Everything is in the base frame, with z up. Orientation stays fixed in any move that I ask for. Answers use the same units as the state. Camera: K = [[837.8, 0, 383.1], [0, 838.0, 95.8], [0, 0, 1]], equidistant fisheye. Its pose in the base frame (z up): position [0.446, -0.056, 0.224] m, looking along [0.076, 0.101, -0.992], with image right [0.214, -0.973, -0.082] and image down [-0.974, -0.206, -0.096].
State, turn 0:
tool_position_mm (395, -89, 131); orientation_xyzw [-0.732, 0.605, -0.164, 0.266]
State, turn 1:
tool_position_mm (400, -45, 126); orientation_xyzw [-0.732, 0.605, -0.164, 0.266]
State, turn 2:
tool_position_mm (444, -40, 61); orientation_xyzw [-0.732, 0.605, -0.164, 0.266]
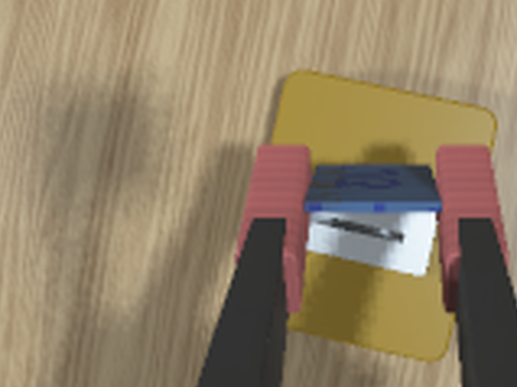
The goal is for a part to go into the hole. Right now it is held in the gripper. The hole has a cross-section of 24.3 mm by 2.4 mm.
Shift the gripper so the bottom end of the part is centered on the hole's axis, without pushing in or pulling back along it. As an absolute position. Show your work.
Now at (444, -40, 61)
Move by (-15, 4, 0)
x: 444 - 15 = 429
y: -40 + 4 = -36
z: 61 + 0 = 61
Answer: (429, -36, 61)
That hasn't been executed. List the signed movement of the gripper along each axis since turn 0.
(49, 49, -70)
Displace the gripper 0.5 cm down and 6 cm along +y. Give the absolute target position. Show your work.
Now at (444, -40, 61)
Move by (0, 60, -5)
x: 444 + 0 = 444
y: -40 + 60 = 20
z: 61 - 5 = 56
Answer: (444, 20, 56)
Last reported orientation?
[-0.732, 0.605, -0.164, 0.266]
